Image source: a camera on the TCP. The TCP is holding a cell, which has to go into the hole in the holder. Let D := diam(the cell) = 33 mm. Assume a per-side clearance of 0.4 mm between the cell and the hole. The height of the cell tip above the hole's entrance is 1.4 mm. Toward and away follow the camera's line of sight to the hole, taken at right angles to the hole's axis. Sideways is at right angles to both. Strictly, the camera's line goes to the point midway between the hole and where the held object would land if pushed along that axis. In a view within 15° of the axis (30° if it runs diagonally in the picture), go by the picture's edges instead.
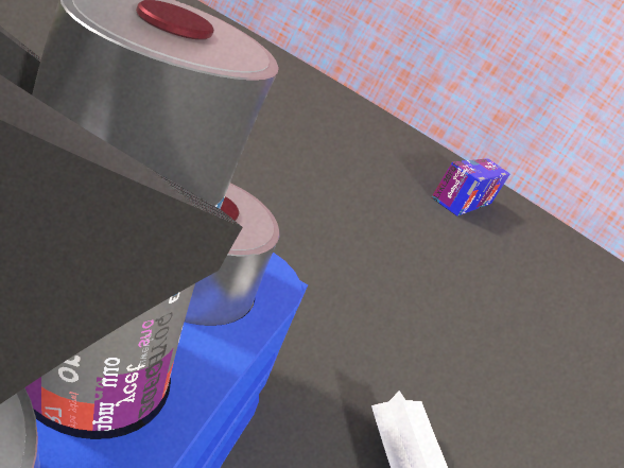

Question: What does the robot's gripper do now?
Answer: It's lined up and straight, so slide it straight in.
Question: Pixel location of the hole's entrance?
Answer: [88, 364]
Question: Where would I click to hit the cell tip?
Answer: [88, 358]
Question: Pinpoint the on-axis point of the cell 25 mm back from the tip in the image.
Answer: [105, 245]
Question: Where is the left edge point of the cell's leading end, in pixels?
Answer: [7, 343]
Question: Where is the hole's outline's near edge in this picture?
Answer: [83, 438]
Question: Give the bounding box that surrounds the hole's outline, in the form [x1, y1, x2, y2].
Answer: [5, 303, 170, 438]
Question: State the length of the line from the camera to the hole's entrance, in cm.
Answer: 11.2 cm
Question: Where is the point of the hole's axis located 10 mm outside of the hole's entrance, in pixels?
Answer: [93, 324]
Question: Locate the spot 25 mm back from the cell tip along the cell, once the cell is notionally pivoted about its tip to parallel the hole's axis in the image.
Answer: [105, 245]
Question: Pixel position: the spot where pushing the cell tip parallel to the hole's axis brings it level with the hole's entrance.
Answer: [87, 364]
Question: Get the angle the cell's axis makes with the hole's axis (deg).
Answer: 0
